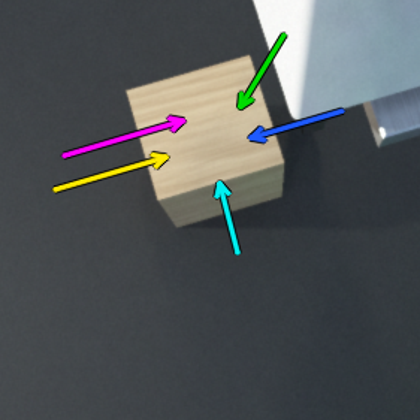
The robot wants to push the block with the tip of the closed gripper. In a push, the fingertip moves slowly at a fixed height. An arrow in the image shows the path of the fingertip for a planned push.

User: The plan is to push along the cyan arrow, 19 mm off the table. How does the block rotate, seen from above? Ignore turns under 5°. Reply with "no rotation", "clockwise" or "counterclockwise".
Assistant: no rotation
